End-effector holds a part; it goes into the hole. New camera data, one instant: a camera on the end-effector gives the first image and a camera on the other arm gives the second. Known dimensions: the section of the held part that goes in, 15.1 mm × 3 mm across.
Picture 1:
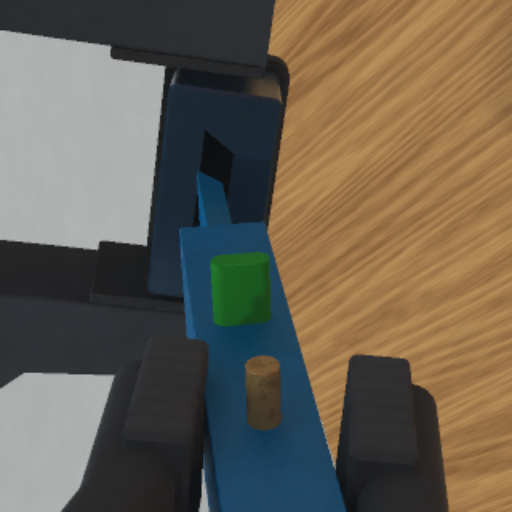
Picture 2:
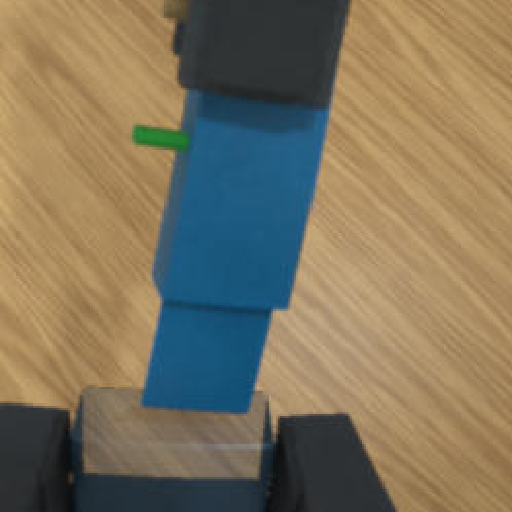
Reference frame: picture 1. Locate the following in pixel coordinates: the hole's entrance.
[212, 200]

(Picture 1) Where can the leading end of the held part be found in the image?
[211, 223]

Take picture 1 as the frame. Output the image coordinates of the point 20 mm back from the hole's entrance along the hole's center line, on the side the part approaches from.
[207, 249]

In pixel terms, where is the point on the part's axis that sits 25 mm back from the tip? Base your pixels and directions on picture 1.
[232, 327]

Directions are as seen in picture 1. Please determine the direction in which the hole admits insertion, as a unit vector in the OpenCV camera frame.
[-0.04, -0.41, 0.91]

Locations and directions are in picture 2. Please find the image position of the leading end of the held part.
[192, 406]

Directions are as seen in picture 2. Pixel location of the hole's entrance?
[173, 415]

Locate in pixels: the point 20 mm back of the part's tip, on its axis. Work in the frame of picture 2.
[222, 275]

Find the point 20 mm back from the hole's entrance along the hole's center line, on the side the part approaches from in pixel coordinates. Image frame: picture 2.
[179, 291]

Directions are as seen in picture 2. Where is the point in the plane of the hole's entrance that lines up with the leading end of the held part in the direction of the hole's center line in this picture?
[192, 415]

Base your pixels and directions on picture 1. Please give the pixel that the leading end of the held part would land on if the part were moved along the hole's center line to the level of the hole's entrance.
[211, 219]

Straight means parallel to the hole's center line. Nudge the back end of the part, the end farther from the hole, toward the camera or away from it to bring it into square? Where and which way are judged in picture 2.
Toward the camera

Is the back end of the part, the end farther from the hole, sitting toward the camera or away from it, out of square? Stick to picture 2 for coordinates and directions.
Away from it

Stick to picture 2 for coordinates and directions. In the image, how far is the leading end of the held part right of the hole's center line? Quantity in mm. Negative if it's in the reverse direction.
2.5

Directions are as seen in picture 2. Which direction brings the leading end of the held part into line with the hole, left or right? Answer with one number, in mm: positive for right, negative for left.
-2.5

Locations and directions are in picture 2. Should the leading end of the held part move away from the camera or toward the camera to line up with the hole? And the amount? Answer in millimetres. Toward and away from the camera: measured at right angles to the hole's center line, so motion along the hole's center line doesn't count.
toward, 0.2 mm

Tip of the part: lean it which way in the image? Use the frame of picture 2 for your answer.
Right

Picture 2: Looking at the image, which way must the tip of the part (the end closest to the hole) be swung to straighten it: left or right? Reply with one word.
right

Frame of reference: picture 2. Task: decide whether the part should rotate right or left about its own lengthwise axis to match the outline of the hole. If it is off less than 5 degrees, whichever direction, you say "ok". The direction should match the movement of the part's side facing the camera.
left

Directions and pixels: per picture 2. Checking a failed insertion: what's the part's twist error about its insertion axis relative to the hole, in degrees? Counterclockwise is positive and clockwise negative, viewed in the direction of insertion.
10°
